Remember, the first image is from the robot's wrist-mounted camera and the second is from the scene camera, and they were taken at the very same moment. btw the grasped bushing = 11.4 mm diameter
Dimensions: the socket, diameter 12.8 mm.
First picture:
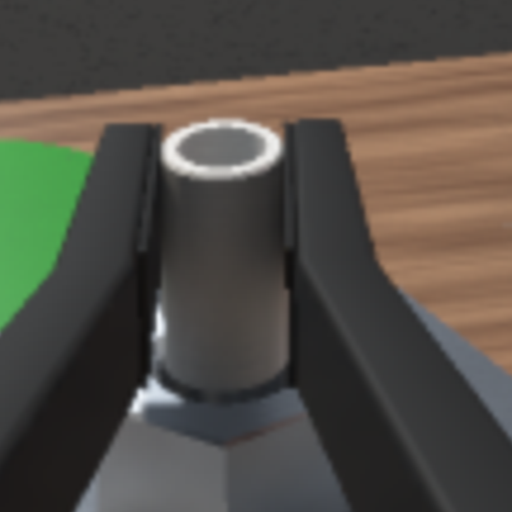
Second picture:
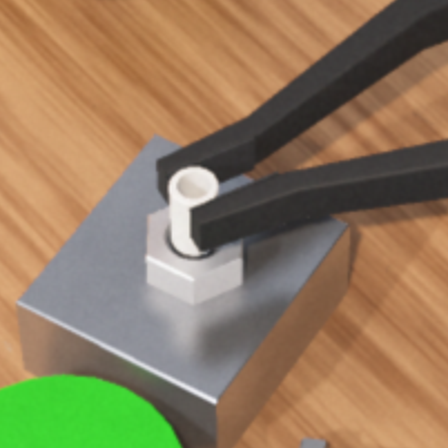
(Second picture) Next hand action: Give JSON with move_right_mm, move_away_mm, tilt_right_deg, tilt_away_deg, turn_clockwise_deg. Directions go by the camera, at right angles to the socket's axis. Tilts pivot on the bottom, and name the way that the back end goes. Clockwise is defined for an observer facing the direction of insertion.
{"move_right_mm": -0.1, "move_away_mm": 0.1, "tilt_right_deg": 0, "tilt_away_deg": 0, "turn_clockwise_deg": 0}
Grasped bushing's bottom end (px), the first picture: [225, 355]
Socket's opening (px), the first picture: [227, 356]
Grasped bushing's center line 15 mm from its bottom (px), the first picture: [222, 191]
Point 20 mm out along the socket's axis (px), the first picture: [223, 138]
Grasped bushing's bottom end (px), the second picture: [195, 236]
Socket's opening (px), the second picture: [194, 236]
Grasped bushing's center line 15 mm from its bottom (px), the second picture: [194, 196]
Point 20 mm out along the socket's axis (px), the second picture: [193, 183]
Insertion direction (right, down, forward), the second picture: [0.02, 0.58, 0.81]
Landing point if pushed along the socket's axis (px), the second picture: [195, 236]
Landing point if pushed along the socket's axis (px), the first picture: [225, 357]
